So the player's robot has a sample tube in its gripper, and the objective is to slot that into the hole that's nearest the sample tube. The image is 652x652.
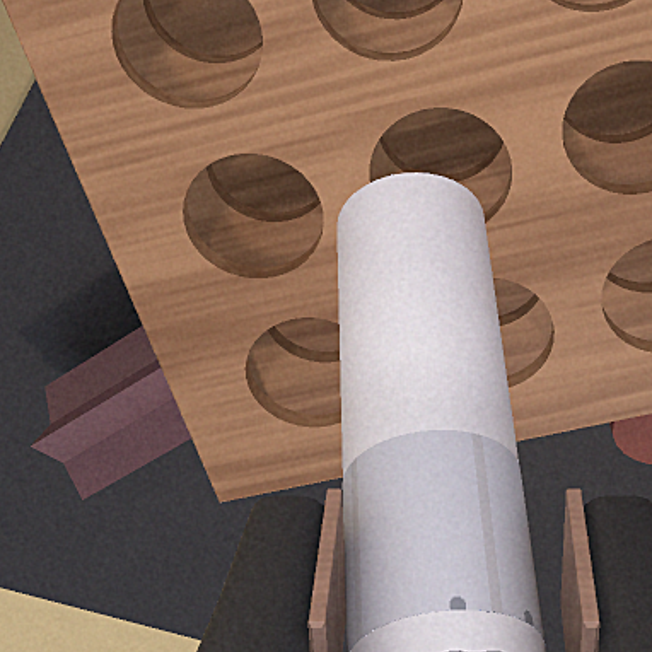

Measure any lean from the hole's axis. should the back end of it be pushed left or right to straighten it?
left
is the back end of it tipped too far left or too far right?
right
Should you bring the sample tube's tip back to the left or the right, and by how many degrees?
The right, 6°
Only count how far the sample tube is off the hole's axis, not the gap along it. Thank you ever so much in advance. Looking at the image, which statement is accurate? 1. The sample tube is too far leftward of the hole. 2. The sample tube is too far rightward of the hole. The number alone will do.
1
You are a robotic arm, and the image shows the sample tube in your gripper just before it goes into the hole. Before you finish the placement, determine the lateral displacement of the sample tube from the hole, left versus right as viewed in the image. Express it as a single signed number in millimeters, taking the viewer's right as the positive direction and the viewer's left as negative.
-3.7 mm
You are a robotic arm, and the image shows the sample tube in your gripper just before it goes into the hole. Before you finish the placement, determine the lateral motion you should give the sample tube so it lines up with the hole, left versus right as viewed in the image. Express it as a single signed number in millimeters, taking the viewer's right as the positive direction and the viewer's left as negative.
+3.7 mm
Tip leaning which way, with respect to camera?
Toward the camera.
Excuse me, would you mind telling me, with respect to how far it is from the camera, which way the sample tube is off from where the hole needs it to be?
Too near the camera
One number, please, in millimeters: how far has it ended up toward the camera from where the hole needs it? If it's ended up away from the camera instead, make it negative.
+5.0 mm
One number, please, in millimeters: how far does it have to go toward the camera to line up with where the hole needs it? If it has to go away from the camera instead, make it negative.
-5.0 mm
